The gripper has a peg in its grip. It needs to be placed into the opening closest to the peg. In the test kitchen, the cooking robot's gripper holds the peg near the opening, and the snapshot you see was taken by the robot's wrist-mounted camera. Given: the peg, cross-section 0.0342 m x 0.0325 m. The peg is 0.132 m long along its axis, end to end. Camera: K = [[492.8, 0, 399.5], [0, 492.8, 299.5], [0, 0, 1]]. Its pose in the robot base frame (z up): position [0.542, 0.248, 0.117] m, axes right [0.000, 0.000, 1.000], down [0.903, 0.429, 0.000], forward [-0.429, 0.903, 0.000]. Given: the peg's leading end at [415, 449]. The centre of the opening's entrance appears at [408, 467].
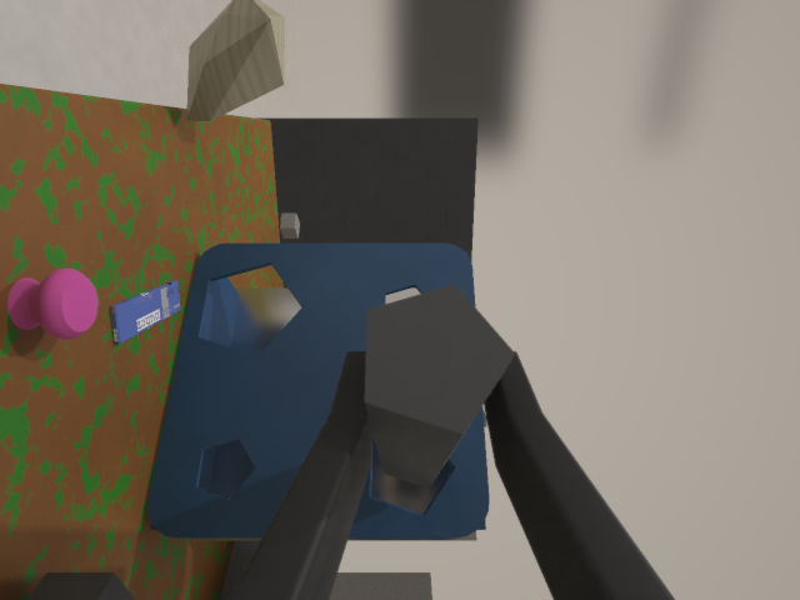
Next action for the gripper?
Move the peg 3.2 mm left and 7.0 mm toward the bottom of the picture. Then push it straight in.
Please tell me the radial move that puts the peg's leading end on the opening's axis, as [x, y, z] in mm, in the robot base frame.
[7.0, 0.0, -3.2]
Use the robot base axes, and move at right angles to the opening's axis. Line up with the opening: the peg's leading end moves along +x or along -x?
+x
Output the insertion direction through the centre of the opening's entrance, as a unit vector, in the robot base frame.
[0.00, 1.00, 0.00]
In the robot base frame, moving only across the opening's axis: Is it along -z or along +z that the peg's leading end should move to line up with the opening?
-z
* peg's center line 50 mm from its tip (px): [419, 427]
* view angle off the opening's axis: 7 deg
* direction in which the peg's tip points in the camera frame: [0.00, 0.43, 0.90]
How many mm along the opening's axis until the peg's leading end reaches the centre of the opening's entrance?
Hard to tell from nearly end-on: roughly 1 to 26 mm. A look from the side would settle it.
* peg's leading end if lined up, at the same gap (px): [408, 465]
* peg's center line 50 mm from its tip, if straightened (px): [419, 427]
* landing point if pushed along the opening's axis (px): [414, 452]
